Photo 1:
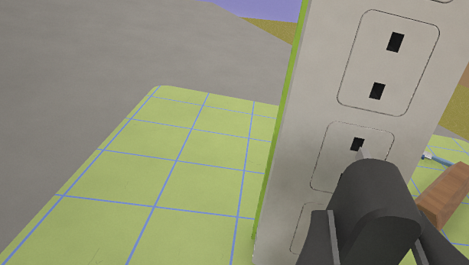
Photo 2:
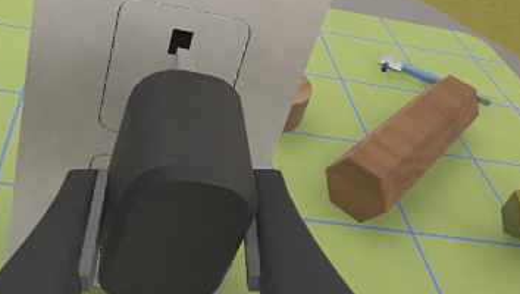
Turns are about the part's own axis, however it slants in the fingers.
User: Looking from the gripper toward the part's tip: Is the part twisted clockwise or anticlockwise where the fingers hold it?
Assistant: Clockwise
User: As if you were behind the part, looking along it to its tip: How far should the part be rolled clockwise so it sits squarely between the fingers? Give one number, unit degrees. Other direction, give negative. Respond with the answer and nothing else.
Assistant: -16
